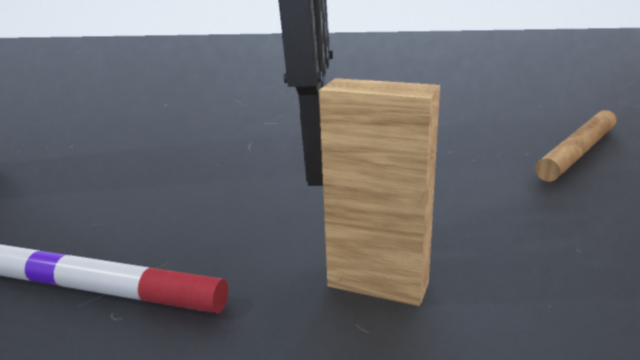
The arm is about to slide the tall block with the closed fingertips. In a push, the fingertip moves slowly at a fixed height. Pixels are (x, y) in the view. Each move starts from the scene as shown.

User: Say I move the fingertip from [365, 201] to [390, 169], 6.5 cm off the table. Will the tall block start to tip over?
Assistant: Yes

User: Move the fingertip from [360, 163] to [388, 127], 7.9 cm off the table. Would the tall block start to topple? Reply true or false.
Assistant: true

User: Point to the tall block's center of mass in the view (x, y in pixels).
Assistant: [378, 194]

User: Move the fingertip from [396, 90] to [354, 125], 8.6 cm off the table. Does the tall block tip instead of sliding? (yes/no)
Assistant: yes
